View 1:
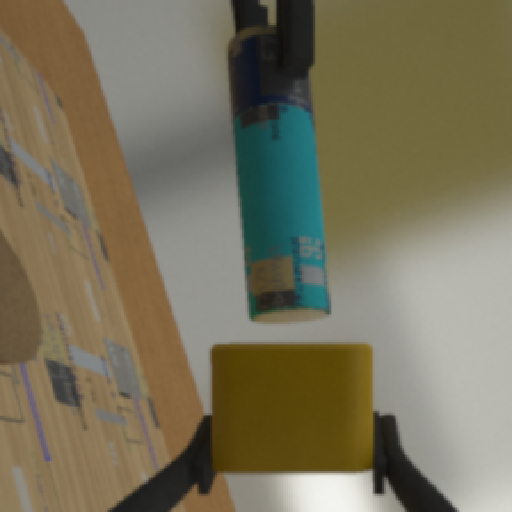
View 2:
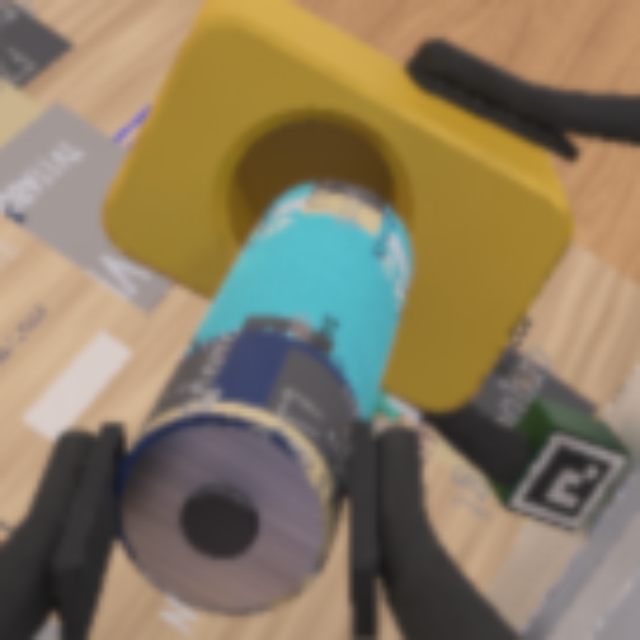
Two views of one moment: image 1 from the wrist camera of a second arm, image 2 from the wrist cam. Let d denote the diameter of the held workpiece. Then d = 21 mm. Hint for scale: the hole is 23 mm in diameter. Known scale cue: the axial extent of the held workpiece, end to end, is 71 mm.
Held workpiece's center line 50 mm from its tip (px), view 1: [273, 125]
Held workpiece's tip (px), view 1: [290, 317]
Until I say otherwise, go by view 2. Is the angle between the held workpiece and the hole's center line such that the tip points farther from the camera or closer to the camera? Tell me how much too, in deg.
Closer, 2 degrees
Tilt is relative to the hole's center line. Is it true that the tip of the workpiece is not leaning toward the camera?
No
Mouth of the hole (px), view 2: [311, 209]
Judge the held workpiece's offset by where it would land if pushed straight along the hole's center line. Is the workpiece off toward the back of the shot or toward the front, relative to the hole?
Toward the back
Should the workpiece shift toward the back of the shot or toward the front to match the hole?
Toward the front
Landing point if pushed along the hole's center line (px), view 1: [290, 346]
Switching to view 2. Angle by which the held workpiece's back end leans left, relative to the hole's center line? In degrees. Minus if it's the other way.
7
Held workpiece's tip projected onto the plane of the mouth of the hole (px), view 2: [332, 242]
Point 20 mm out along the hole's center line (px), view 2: [307, 256]
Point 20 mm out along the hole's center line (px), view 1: [301, 270]
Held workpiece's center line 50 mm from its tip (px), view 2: [261, 425]
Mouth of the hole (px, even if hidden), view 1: [302, 347]
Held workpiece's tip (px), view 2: [331, 260]
